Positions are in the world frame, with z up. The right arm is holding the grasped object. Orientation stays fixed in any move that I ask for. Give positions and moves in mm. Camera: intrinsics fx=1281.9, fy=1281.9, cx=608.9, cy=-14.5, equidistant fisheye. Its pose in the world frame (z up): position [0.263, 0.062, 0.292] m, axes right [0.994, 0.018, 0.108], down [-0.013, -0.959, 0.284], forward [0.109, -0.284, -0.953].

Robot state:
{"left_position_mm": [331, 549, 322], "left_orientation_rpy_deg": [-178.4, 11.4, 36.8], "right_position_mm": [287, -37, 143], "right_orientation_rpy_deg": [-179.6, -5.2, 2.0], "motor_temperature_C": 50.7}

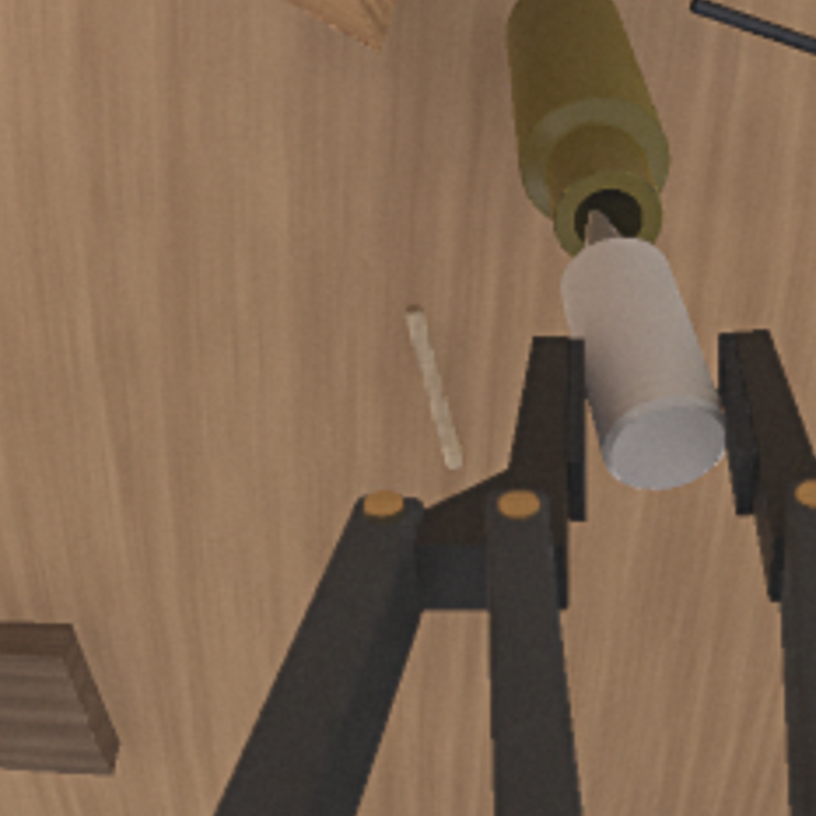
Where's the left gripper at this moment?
[331, 549, 322]
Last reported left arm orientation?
[-178.4, 11.4, 36.8]
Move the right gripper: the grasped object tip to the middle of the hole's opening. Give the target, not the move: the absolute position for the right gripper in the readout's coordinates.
[290, -39, 140]
